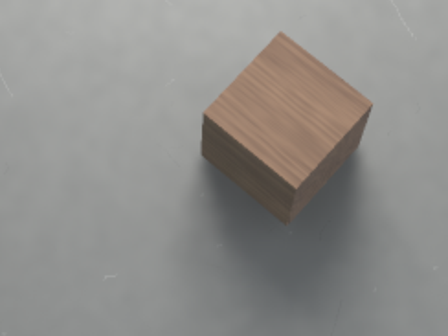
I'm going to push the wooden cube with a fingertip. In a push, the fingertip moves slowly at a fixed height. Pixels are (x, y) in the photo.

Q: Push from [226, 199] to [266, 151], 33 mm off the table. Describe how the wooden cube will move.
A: It slides along with almost no turn.
